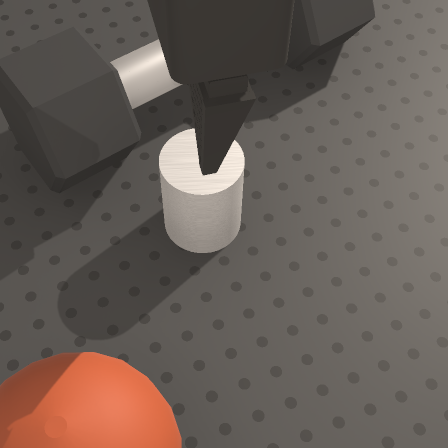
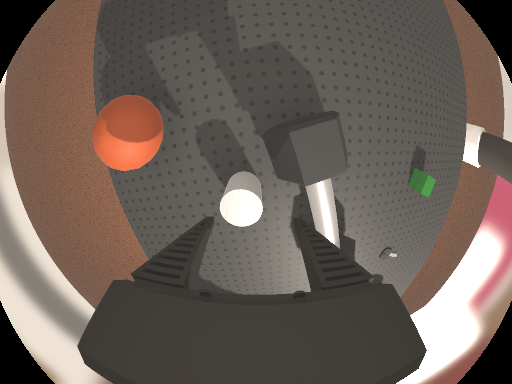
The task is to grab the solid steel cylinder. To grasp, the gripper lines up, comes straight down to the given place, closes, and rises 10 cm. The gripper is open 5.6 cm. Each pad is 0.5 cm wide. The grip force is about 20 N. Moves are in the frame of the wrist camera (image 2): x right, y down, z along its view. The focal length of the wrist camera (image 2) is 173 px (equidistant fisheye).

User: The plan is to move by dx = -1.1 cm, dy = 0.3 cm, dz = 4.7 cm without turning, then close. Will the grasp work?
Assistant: No

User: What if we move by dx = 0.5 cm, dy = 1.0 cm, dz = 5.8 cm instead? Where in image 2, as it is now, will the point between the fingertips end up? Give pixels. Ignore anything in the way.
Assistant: (259, 220)

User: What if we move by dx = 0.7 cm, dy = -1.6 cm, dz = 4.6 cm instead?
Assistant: (261, 195)

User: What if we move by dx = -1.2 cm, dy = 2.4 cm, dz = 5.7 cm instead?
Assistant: (242, 234)
